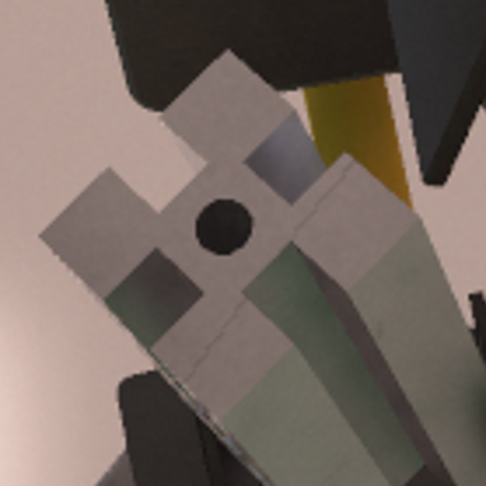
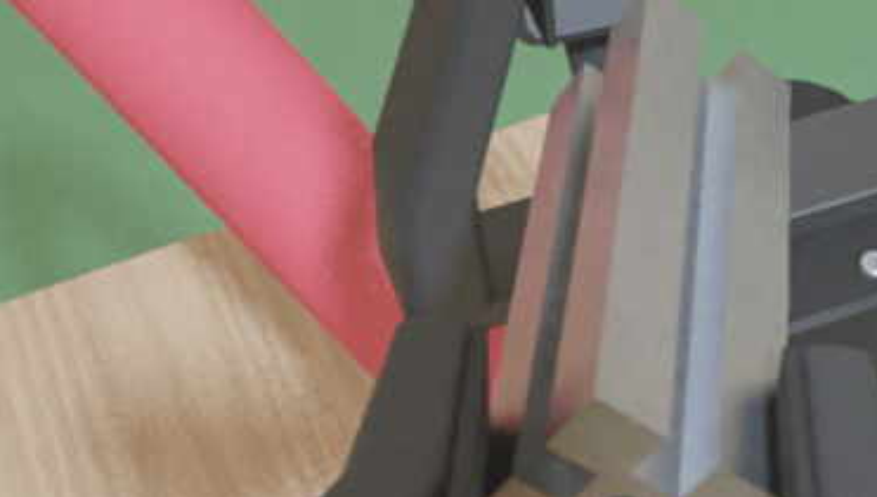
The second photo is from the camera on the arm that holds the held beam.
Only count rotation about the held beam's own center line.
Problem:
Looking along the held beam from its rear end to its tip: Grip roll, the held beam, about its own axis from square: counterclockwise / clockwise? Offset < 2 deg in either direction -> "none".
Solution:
Clockwise

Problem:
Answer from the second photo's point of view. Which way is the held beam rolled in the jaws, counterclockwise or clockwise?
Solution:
Clockwise

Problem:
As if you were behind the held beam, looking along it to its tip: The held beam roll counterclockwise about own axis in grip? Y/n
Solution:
No

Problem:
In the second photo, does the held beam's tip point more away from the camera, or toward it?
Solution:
Away
